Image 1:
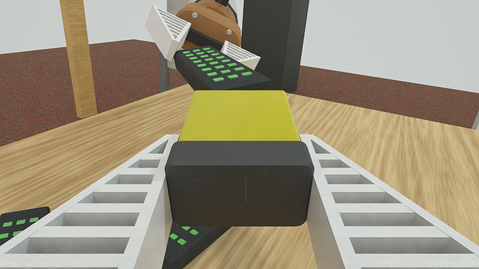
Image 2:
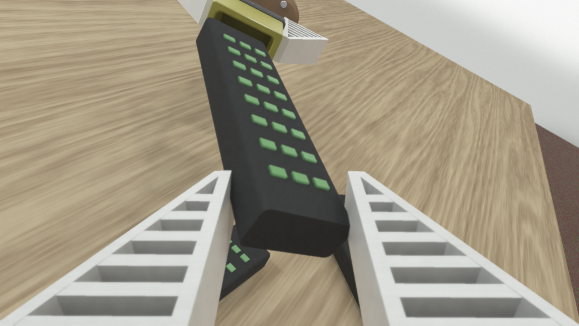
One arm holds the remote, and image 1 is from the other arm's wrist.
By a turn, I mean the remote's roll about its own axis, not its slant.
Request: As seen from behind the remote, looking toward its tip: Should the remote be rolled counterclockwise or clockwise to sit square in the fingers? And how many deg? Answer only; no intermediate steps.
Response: 32.9 degrees counterclockwise

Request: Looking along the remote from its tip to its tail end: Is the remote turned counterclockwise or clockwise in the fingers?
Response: counterclockwise

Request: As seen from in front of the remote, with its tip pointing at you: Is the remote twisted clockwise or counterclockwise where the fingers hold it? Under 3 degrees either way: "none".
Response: counterclockwise

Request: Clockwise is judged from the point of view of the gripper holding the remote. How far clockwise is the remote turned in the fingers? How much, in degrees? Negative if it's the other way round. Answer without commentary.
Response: 32.9
